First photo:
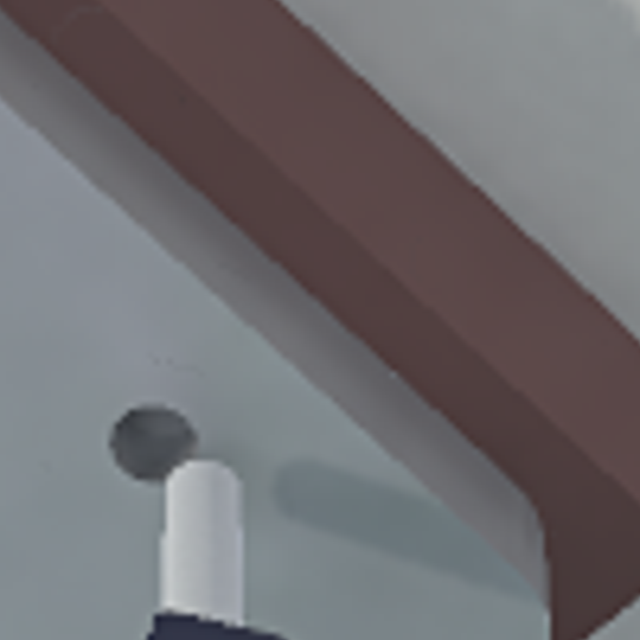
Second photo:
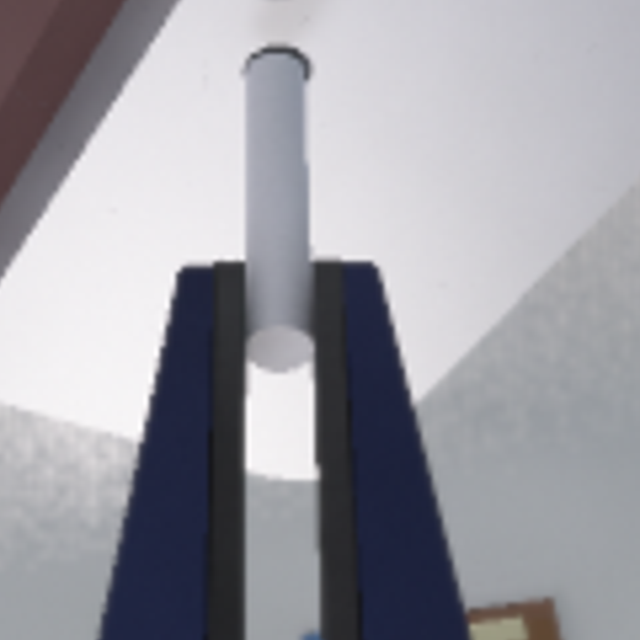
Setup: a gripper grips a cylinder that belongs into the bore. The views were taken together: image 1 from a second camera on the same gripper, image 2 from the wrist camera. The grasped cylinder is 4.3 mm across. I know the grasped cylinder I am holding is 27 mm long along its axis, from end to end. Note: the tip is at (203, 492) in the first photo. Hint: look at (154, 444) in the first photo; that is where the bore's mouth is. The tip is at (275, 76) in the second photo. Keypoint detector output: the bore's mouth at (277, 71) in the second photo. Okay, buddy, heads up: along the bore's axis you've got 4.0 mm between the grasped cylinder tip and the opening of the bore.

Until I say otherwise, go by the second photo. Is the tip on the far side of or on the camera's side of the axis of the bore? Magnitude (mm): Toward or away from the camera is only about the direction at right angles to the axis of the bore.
camera's side, 3.3 mm
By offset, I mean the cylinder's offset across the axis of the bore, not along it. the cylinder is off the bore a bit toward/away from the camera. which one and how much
toward, 3.3 mm
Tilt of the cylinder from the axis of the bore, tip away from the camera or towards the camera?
away
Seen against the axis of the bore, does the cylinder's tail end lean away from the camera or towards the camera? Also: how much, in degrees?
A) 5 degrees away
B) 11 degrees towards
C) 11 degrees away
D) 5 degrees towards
D
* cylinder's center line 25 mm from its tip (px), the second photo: (279, 323)
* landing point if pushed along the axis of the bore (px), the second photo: (273, 38)
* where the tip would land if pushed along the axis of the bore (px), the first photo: (208, 455)
